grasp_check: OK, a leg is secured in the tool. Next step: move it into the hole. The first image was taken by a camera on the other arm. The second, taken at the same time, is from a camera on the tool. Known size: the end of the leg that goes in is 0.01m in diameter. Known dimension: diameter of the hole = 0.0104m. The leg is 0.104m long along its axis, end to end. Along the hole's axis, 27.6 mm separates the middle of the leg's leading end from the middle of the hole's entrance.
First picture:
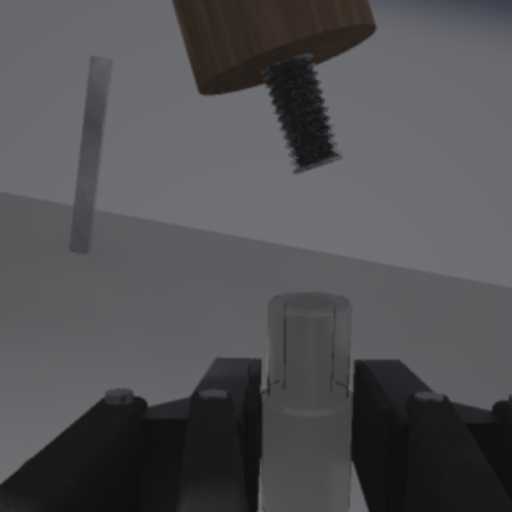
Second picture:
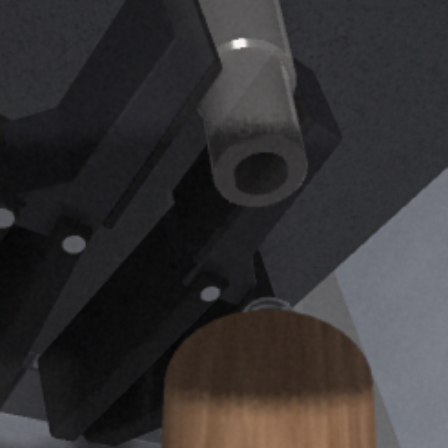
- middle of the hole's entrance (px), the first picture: (310, 302)
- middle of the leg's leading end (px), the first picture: (318, 166)
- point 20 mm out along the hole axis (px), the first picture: (312, 203)
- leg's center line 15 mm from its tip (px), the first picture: (293, 85)
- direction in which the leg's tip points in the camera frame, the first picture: [0.31, 0.93, 0.20]
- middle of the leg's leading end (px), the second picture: (269, 318)
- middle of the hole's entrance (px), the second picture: (261, 174)
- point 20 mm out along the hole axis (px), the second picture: (279, 264)
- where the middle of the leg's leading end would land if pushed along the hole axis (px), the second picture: (245, 193)
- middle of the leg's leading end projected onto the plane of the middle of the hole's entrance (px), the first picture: (314, 309)

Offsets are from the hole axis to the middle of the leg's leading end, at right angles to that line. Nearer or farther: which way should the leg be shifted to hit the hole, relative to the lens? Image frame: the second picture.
Nearer

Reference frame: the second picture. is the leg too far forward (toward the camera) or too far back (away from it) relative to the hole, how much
too far back, 4.0 mm

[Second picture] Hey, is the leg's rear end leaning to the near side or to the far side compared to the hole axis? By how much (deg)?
near side, 19°

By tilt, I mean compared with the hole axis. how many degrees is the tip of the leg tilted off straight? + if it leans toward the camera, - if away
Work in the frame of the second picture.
-19°

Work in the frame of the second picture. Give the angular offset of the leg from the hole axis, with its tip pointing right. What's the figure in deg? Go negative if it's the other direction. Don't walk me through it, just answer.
7

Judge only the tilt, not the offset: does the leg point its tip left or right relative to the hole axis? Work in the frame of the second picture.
right

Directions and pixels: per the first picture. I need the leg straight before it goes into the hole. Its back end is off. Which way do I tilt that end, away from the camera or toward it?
Toward the camera.

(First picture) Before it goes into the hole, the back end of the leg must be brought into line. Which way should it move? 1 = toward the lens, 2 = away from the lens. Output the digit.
1
